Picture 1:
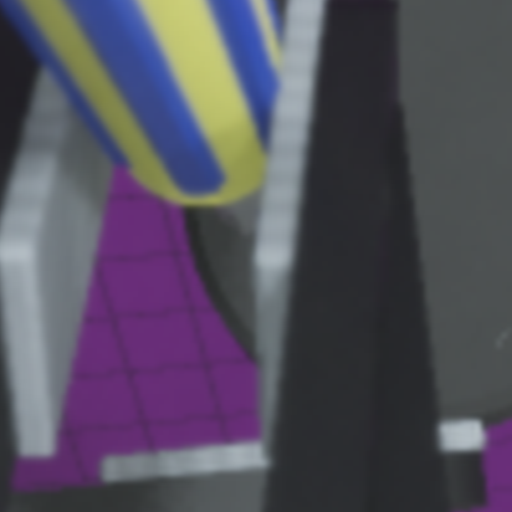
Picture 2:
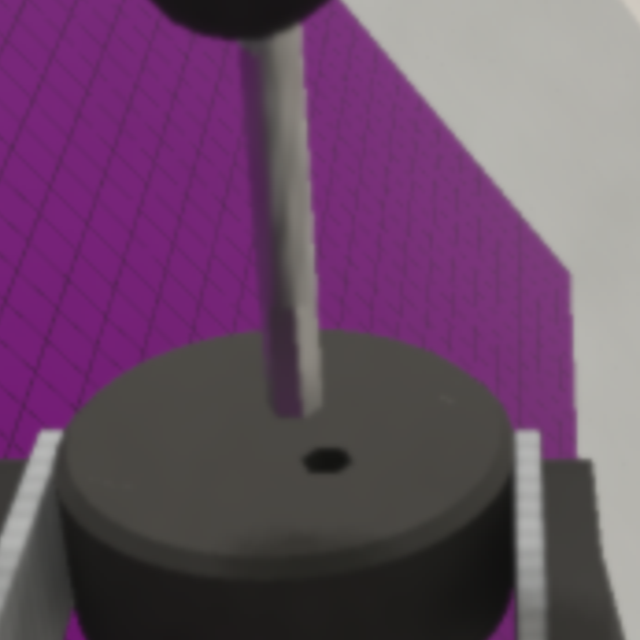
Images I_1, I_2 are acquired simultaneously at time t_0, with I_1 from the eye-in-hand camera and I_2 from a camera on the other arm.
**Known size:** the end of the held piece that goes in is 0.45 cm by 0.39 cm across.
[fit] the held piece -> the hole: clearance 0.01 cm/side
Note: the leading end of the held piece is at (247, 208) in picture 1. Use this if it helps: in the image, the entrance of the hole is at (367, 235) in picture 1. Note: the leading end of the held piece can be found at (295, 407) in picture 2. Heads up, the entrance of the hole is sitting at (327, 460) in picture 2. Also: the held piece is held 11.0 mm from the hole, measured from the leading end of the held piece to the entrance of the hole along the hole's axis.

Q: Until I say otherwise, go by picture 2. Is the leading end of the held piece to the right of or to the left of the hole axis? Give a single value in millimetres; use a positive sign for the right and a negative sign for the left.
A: -2.3

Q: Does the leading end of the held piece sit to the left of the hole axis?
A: yes

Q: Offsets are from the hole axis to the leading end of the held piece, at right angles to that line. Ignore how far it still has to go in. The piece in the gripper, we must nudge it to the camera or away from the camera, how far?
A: Away from the camera, 9.1 mm.

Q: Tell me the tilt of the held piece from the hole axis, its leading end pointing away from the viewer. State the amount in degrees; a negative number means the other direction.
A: 0

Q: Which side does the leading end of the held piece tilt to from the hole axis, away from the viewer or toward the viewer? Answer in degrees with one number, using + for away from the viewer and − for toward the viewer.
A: 0
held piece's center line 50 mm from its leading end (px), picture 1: (181, 70)
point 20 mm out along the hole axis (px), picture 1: (358, 193)
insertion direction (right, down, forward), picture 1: [-0.01, 0.19, 0.98]
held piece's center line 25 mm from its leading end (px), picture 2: (274, 107)
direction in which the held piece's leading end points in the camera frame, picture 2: [0.00, 0.82, 0.57]
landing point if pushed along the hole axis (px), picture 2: (303, 521)
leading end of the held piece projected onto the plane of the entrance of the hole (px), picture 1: (257, 230)
